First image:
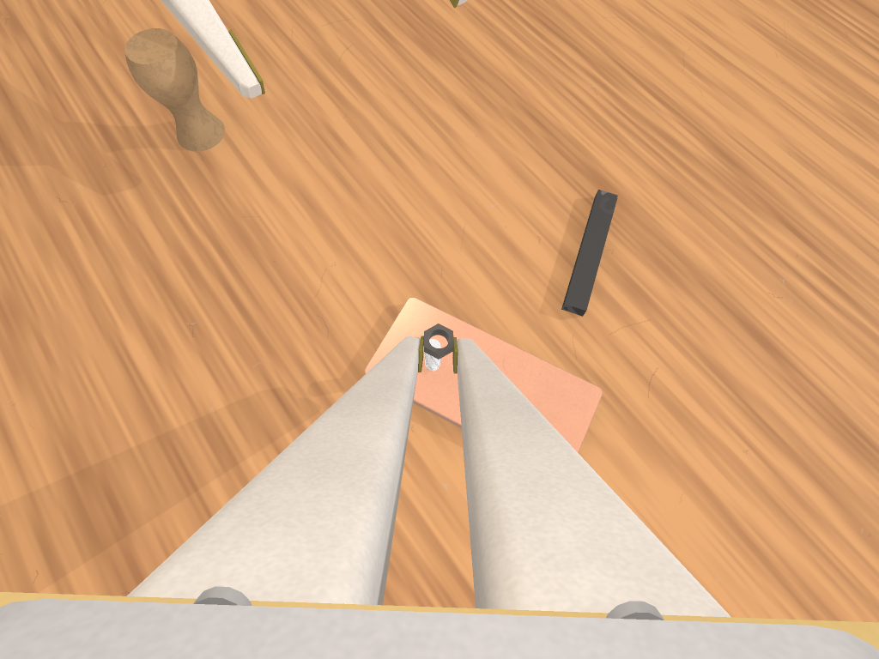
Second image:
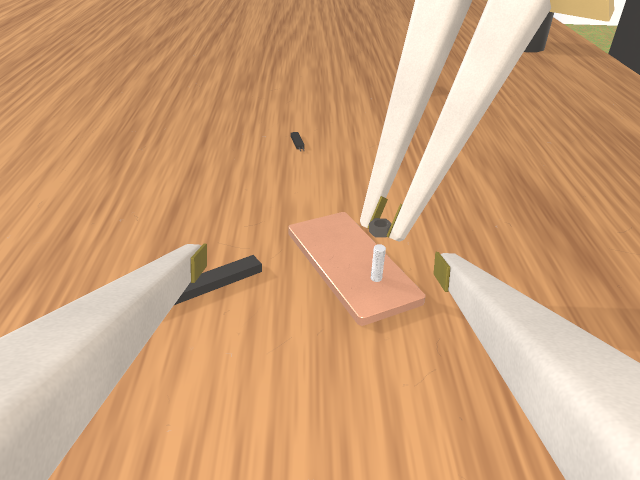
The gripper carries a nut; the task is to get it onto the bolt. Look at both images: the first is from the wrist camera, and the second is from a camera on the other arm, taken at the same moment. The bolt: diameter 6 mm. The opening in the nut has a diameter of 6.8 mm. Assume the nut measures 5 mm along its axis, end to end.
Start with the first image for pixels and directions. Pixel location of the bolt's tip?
x=432, y=346
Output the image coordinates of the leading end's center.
x=438, y=344
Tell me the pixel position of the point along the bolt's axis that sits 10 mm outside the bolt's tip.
x=432, y=335
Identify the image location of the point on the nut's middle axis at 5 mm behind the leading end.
x=439, y=339
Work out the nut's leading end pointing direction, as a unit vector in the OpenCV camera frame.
[-0.07, 0.38, 0.92]
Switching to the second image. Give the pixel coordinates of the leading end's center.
x=380, y=232
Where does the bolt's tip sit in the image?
x=379, y=247
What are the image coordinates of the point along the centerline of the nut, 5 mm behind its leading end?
x=380, y=223
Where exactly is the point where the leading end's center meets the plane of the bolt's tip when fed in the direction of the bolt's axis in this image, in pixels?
x=378, y=244
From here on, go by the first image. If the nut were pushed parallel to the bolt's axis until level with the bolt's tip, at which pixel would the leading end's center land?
x=437, y=351
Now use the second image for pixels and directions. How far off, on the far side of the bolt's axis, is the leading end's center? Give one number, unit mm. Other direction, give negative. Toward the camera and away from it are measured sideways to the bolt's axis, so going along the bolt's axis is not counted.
+2.6
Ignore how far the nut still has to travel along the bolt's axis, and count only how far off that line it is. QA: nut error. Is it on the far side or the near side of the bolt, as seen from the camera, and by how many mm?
Far side, 2.6 mm
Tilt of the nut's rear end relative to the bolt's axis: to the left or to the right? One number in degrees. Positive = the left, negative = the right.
+2.5
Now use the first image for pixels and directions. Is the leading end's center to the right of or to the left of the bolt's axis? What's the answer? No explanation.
right
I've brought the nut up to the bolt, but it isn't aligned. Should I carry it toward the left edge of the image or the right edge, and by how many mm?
The left edge, 1.9 mm
